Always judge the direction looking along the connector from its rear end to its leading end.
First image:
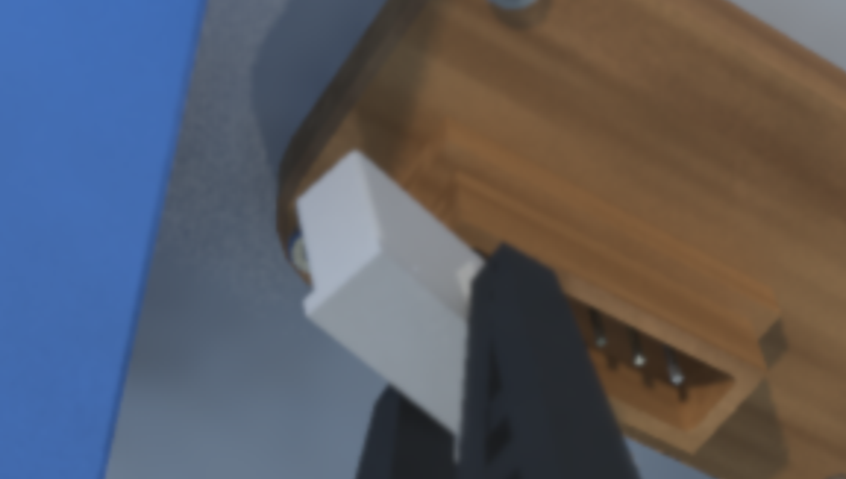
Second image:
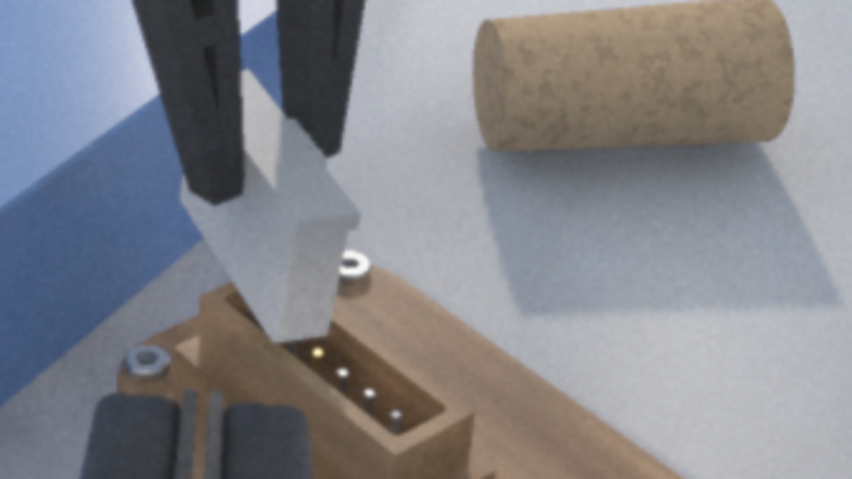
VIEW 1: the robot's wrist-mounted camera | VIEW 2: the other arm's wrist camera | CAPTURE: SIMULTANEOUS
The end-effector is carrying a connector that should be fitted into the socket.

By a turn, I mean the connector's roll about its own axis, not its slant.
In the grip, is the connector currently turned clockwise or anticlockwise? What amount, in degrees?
clockwise, 16°
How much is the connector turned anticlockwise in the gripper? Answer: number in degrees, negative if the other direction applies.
-16
